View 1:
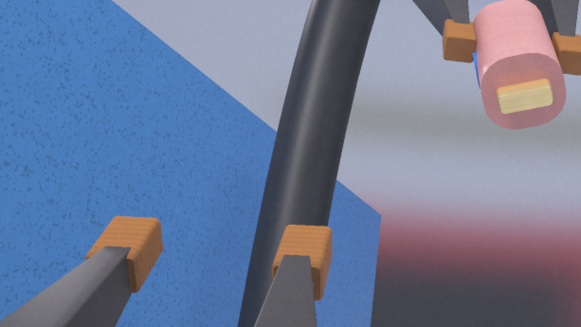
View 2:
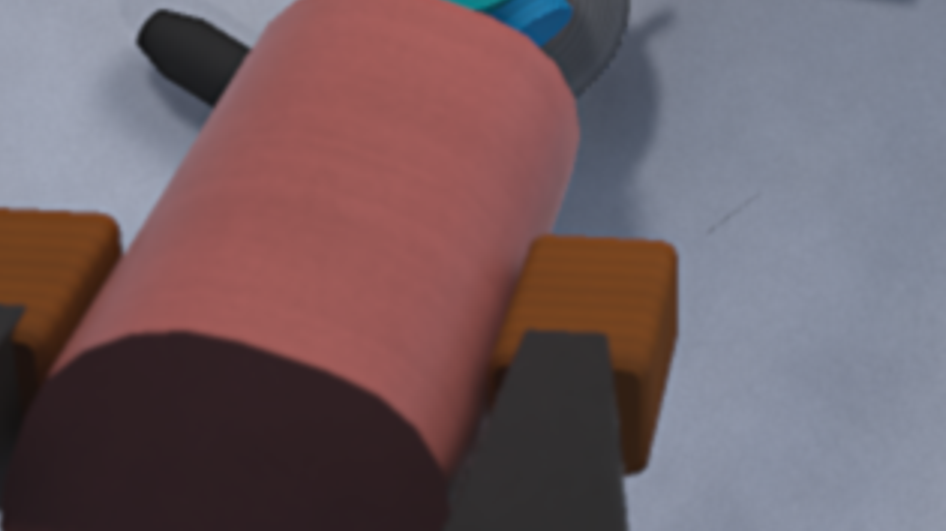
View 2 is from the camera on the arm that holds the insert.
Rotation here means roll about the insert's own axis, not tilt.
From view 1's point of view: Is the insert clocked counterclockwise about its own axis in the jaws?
Yes
